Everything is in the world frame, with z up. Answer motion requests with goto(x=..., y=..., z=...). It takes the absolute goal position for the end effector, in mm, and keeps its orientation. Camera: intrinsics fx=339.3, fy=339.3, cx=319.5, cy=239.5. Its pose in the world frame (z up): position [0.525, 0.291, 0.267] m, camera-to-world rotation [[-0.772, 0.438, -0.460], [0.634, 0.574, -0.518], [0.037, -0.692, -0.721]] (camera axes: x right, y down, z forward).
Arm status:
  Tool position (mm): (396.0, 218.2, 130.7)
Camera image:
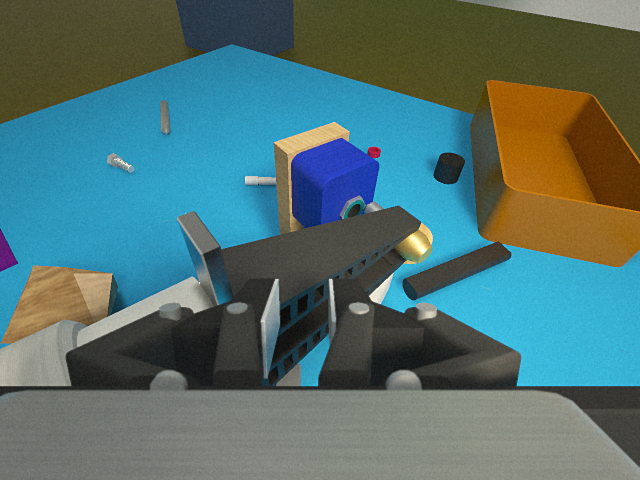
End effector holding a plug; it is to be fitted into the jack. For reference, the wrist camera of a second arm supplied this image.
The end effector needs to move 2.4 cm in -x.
goto(x=372.0, y=218.2, z=130.7)

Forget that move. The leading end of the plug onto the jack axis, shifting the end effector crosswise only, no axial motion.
goto(x=399.4, y=218.1, z=123.1)
